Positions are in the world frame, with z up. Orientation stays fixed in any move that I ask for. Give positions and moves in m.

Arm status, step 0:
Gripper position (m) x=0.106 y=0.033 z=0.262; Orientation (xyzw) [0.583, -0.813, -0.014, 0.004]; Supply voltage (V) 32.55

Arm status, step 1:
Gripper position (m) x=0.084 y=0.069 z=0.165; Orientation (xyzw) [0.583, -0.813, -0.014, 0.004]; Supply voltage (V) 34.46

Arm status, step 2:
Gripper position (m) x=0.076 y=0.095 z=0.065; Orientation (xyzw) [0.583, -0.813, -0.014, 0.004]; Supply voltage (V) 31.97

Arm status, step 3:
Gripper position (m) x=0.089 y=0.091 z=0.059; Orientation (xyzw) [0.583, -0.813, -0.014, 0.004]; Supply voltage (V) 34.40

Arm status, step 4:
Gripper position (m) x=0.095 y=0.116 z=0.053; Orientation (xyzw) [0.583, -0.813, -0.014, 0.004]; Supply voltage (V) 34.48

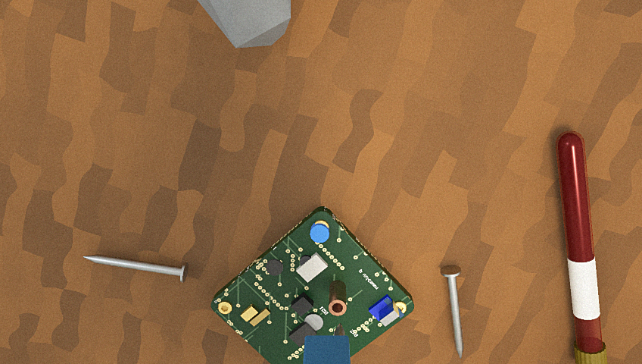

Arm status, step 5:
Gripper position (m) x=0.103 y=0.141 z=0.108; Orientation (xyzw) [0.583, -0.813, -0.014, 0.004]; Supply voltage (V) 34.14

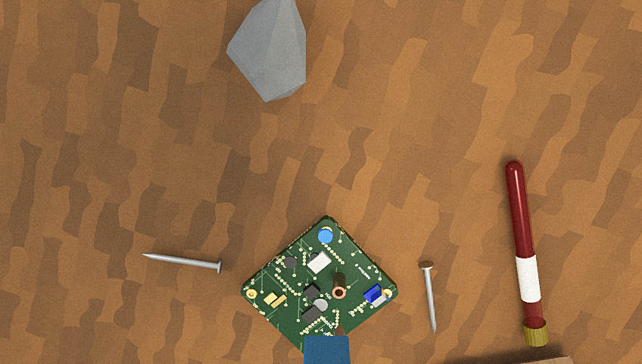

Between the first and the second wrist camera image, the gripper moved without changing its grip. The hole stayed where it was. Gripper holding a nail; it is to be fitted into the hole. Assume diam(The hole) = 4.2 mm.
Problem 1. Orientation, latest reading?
[0.583, -0.813, -0.014, 0.004]

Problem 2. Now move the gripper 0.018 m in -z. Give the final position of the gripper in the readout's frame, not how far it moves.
x=0.103 y=0.141 z=0.090
